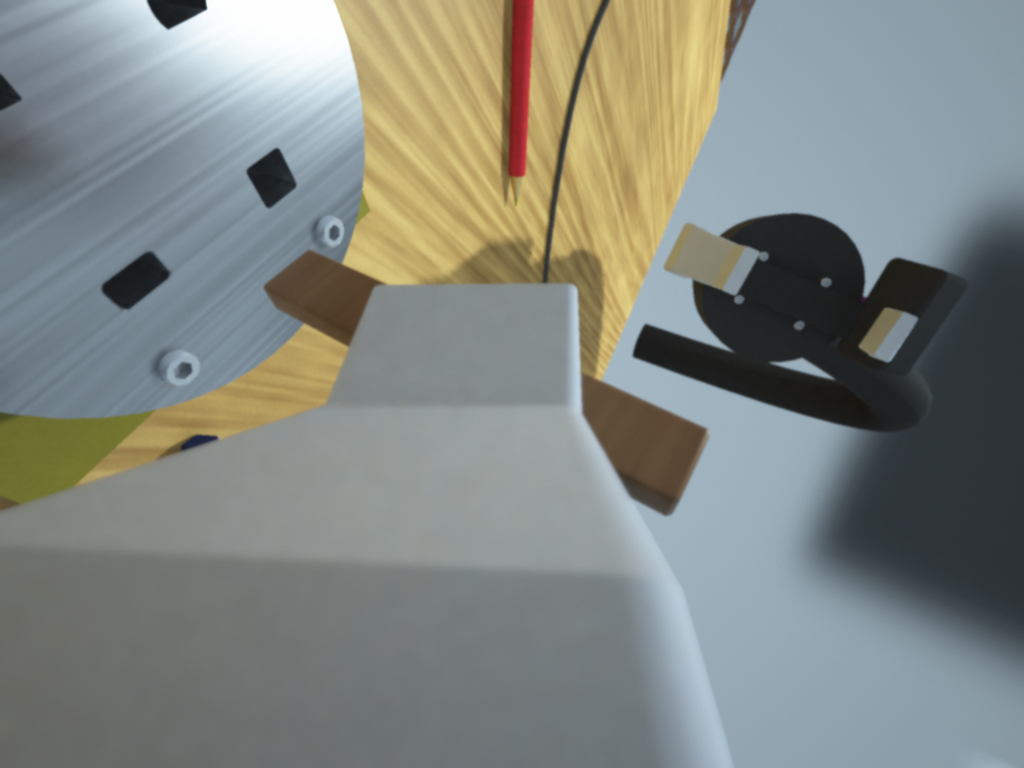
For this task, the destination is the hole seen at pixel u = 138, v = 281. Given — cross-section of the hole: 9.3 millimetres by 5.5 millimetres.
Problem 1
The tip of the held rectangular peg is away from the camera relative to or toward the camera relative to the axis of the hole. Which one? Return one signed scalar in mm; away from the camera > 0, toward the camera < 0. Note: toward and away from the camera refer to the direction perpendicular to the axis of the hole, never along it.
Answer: -4.1
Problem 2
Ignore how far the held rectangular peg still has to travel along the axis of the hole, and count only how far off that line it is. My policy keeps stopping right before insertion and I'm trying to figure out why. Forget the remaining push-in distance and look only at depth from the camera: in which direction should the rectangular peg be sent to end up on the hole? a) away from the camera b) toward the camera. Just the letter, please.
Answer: a
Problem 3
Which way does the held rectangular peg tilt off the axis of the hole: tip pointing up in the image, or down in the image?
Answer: Up
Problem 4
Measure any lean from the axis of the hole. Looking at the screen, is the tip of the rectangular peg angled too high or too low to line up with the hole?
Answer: Too high
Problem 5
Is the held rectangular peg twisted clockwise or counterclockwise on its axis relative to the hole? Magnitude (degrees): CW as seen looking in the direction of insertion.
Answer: Clockwise, 1°
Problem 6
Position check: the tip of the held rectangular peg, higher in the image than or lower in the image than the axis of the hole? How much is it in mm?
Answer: Higher, 9.4 mm
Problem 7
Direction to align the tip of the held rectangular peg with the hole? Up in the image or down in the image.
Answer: Down
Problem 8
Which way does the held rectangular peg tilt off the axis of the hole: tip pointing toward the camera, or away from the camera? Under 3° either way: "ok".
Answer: ok
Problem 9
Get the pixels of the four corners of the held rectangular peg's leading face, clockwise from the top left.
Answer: [264, 285], [307, 251], [317, 271], [276, 305]
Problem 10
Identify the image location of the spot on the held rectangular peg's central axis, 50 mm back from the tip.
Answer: [659, 458]
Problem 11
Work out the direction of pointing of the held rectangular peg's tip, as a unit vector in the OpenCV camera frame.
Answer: [-0.84, -0.41, 0.36]
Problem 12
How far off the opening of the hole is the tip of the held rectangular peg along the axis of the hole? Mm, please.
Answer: 32.1 mm
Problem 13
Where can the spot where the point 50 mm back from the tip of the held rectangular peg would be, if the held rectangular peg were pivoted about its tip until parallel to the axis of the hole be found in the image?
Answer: [670, 435]
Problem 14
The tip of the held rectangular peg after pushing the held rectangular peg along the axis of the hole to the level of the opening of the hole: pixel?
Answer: [140, 215]
